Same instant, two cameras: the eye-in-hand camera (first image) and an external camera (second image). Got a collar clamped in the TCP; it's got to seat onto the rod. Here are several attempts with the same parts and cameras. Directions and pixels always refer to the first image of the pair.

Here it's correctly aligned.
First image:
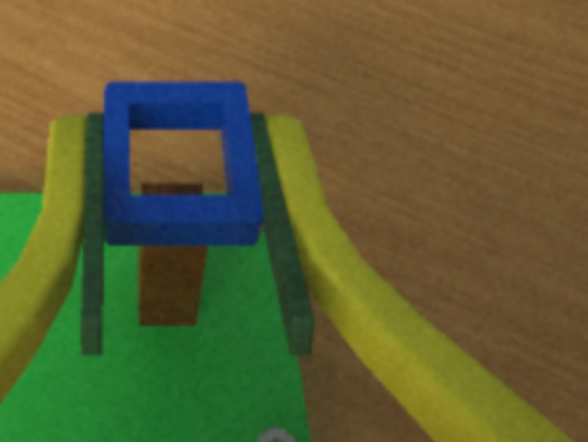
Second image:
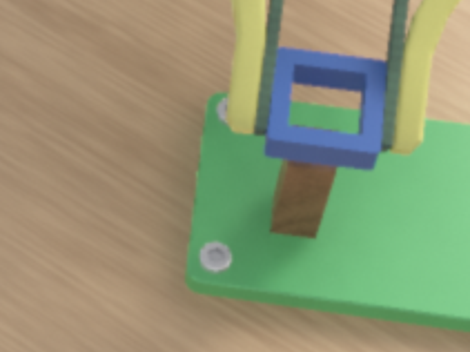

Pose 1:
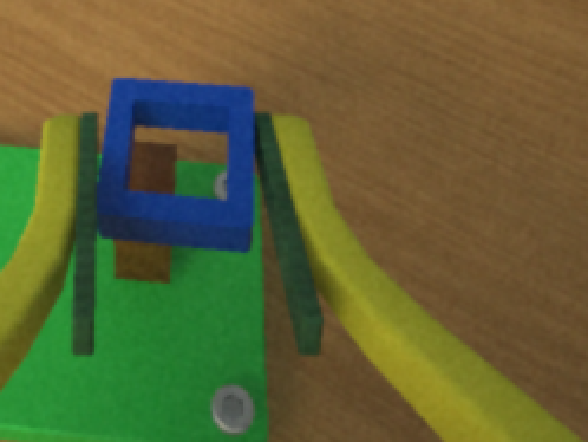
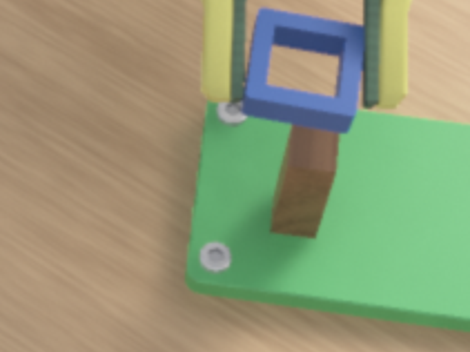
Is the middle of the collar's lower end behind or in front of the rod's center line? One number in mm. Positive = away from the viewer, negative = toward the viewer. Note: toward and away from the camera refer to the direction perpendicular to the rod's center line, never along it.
-7.1

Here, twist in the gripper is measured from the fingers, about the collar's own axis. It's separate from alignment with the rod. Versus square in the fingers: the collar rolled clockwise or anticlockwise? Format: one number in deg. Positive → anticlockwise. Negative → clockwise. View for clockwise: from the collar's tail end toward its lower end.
-7

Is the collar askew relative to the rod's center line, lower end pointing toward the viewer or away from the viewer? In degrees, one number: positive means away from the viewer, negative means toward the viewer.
0
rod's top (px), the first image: x=145, y=169
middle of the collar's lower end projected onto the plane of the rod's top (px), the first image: x=175, y=216
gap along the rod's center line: 12.3 mm
